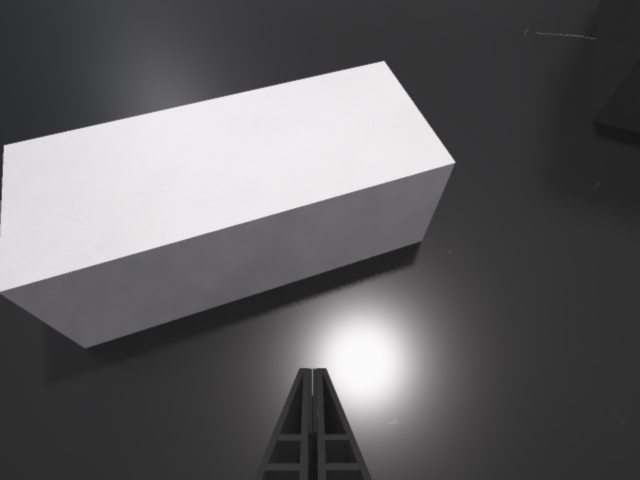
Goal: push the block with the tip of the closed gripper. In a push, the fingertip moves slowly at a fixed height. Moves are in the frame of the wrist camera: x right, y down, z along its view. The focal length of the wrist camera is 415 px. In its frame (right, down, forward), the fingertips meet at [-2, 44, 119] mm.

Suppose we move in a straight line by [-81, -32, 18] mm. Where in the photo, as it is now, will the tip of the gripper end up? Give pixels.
[69, 277]

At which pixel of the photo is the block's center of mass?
[240, 199]

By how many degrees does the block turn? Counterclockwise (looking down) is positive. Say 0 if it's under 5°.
-18
